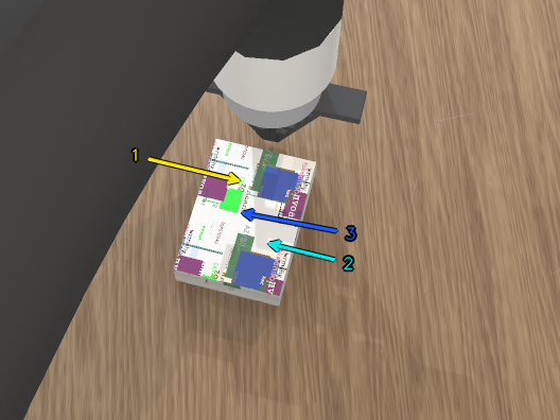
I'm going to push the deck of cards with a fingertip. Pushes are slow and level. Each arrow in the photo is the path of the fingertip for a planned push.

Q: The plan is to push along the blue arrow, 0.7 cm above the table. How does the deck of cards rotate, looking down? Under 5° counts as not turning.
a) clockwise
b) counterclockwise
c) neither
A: b
